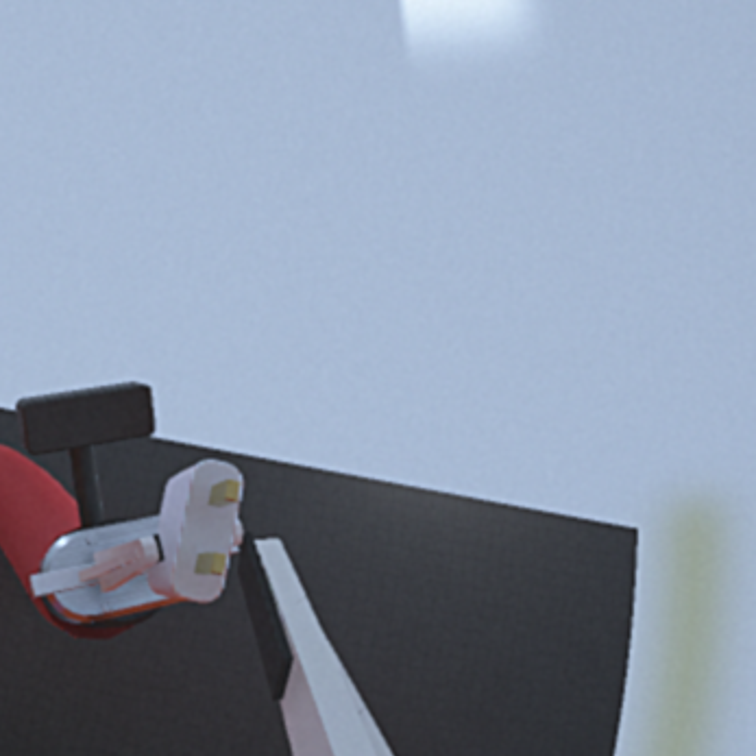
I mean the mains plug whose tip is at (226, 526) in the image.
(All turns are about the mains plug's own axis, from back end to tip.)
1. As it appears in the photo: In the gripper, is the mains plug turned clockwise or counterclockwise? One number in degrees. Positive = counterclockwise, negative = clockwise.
-24.6

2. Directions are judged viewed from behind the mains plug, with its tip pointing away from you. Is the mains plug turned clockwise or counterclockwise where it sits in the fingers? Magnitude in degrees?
Counterclockwise, 24.6°

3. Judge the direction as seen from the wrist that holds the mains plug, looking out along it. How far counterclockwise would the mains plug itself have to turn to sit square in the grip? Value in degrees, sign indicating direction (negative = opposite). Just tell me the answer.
-24.6

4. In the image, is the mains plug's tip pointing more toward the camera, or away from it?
Toward

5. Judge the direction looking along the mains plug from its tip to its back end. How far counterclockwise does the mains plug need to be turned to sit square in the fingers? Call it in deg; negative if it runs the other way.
+24.6
